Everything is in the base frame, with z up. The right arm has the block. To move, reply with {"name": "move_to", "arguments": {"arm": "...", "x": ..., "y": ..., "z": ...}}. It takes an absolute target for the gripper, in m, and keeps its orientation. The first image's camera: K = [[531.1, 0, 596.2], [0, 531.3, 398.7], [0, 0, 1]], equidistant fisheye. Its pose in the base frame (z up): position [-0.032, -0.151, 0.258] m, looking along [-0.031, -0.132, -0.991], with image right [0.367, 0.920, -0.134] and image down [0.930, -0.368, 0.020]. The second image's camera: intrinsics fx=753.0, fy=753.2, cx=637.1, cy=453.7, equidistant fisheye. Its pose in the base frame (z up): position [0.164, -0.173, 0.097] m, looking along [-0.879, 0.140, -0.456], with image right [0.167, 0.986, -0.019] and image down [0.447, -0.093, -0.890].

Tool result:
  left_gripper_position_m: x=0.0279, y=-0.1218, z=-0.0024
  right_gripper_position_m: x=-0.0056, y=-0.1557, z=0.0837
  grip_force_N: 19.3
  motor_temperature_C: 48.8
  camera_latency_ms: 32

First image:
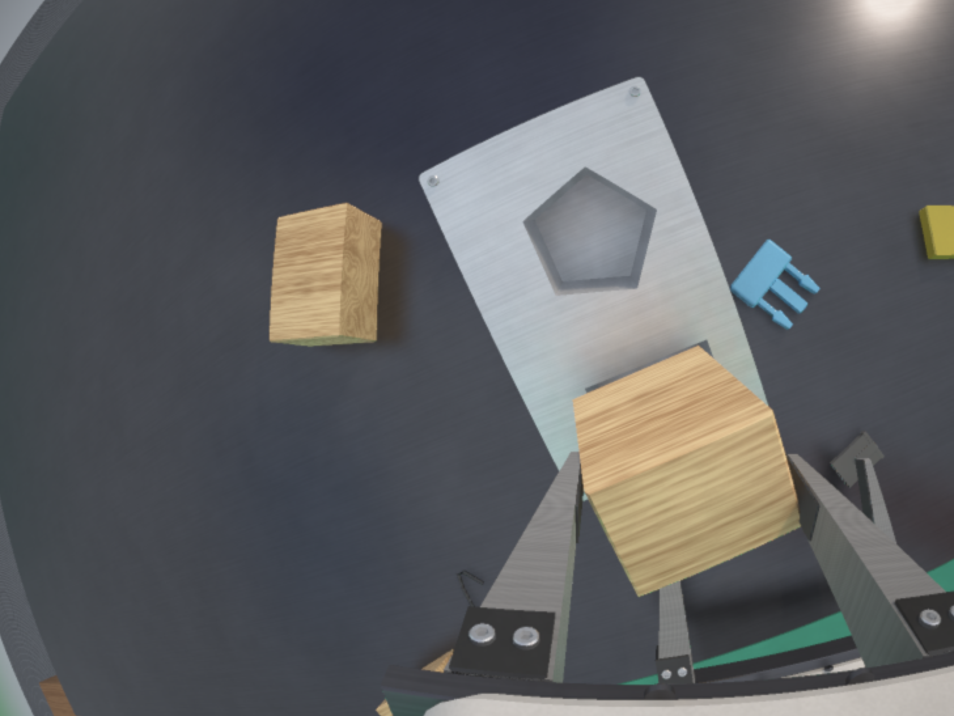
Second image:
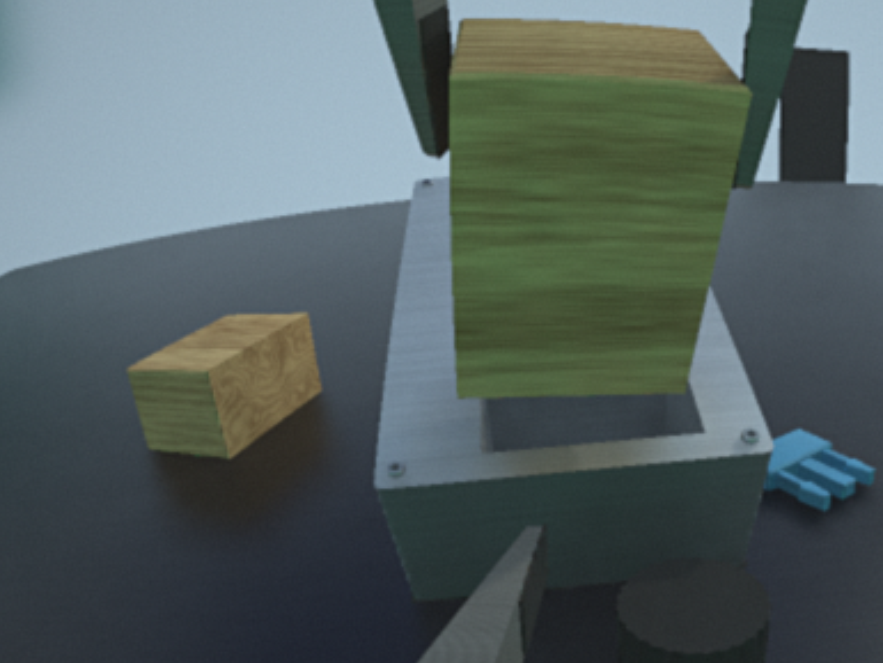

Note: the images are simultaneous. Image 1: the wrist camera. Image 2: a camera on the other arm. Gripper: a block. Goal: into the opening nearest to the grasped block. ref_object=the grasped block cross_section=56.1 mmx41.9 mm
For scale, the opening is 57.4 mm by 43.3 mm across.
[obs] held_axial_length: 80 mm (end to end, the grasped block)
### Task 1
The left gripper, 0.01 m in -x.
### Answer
{"name": "move_to", "arguments": {"arm": "left", "x": 0.0179, "y": -0.1218, "z": -0.0024}}
